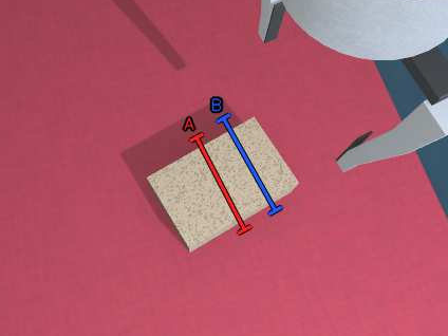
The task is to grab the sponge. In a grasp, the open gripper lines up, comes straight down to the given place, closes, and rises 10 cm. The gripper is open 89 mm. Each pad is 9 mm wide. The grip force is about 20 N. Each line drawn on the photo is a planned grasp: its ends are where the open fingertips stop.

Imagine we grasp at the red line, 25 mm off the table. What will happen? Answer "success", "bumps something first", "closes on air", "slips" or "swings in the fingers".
success
